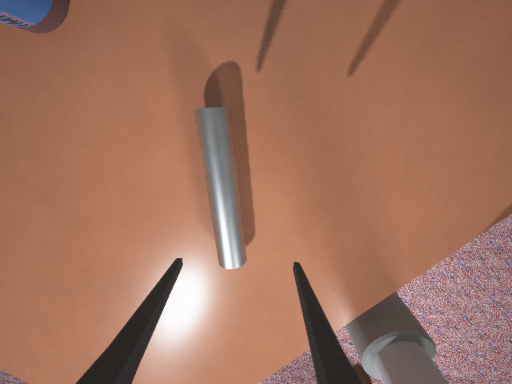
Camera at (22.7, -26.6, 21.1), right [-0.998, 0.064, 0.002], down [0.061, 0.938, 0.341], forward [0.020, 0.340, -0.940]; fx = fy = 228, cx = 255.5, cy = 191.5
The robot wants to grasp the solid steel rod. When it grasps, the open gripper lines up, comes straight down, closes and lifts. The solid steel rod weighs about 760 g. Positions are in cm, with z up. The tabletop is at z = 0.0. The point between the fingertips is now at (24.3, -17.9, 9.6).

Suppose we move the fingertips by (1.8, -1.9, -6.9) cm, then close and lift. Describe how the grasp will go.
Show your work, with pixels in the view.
Open fingertips: (182, 193) and (260, 196)
Their height above the table: 2.7 cm
Way in: clear.
The fingers overlap it by 0.3 cm from their tips.
They meet a corner or a slope.
That's too steep for friction to hold.
Answer: It slips out of the fingers as they lift.
